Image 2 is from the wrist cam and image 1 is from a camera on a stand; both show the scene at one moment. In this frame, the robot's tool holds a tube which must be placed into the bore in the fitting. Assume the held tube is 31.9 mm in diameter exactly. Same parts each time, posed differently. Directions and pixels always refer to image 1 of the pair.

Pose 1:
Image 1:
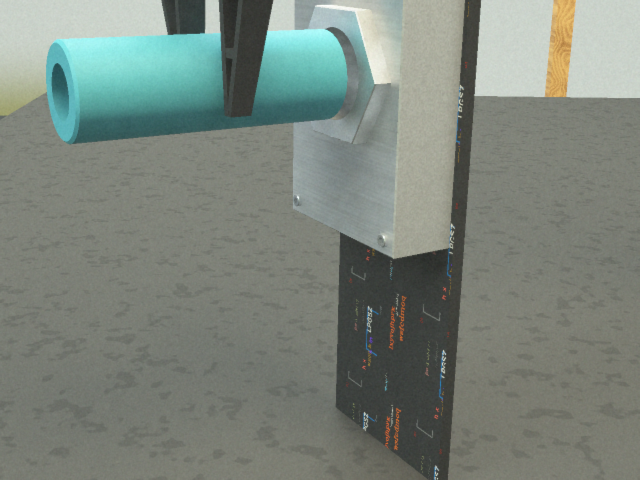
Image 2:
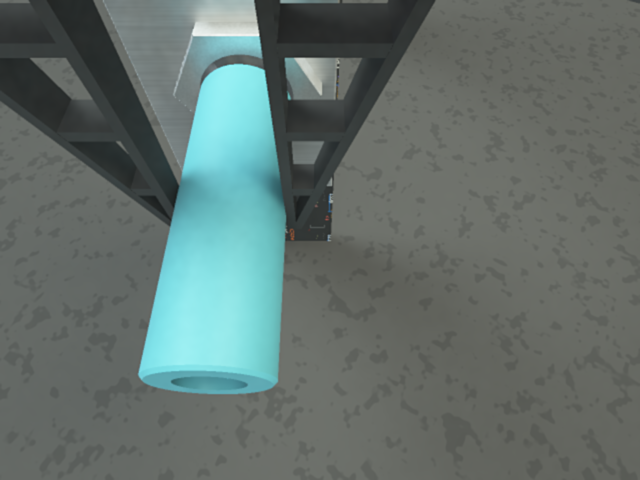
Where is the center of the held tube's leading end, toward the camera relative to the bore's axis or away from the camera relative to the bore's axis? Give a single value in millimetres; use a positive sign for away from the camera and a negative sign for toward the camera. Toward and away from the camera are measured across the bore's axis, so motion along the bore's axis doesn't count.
0
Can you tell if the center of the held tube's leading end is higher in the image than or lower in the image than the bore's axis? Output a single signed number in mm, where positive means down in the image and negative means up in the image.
0
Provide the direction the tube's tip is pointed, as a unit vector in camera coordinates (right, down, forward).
[0.85, -0.15, 0.50]

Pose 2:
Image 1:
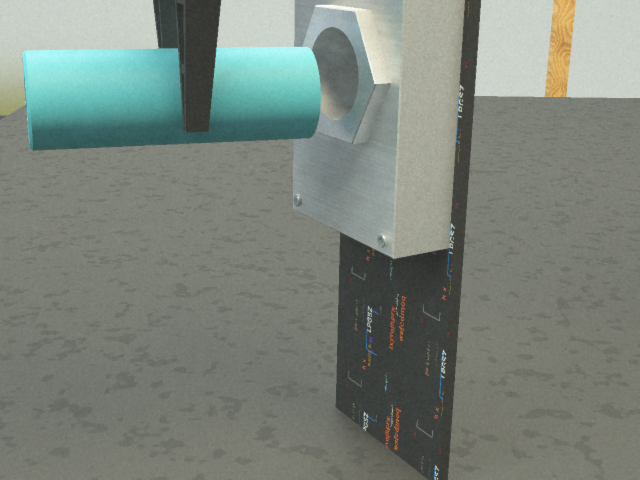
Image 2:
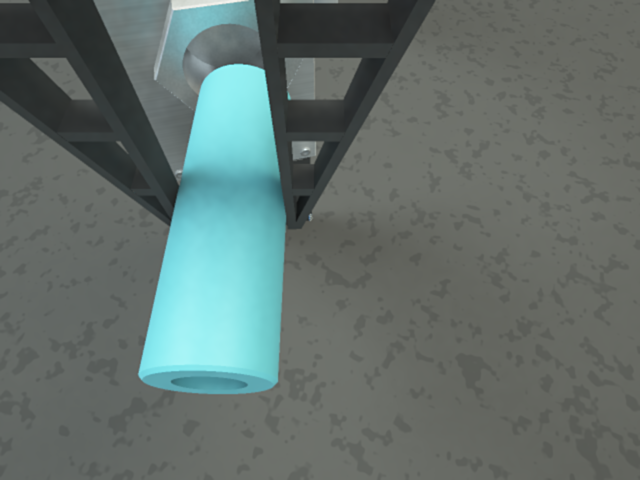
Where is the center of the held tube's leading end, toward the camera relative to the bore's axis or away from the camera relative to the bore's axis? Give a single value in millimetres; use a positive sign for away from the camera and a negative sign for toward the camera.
-2
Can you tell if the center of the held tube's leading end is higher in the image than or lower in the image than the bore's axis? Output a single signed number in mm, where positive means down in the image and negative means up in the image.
6
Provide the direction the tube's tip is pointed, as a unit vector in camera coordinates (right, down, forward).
[0.95, -0.08, 0.30]
